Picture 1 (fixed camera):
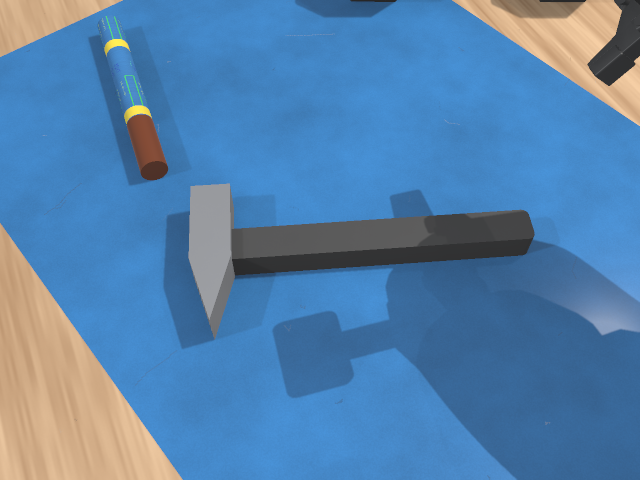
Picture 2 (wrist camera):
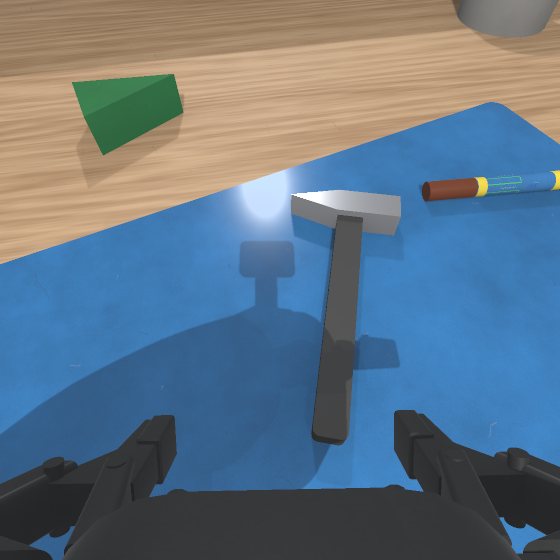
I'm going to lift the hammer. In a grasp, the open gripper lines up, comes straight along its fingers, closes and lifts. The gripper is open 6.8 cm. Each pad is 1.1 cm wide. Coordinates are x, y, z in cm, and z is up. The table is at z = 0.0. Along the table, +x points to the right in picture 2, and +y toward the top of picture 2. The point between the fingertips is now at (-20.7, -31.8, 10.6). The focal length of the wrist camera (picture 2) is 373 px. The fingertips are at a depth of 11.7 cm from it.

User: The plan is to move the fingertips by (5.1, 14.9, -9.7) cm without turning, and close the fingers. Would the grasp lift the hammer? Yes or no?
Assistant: Yes

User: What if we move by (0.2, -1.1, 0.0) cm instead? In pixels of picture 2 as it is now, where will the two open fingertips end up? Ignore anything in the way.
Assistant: (178, 475) and (407, 470)
